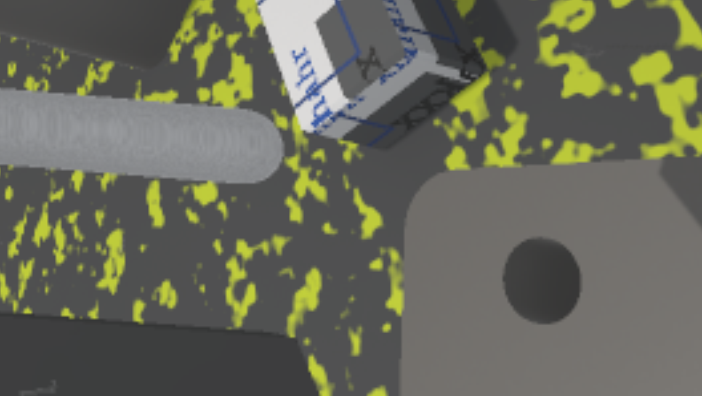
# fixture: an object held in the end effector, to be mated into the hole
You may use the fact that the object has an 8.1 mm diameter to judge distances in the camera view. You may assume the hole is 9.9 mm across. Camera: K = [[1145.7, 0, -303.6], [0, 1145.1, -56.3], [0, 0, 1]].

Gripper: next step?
Swing the object's rear end 9 deg up in the image and 8 deg towards the camera, pivoting on its tip. Move the object 7 mm down in the image and 3 mm away from the camera. Then slide it straight in.
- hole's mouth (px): (540, 280)
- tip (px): (277, 149)
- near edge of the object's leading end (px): (286, 151)
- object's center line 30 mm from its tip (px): (4, 126)
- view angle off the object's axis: 61 deg
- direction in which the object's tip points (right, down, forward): [1.00, 0.09, 0.04]
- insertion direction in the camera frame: [0.96, 0.25, 0.16]
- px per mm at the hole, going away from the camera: 8.1
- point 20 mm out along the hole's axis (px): (392, 244)
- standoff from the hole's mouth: 39 mm
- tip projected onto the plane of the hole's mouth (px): (576, 223)
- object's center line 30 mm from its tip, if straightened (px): (24, 86)
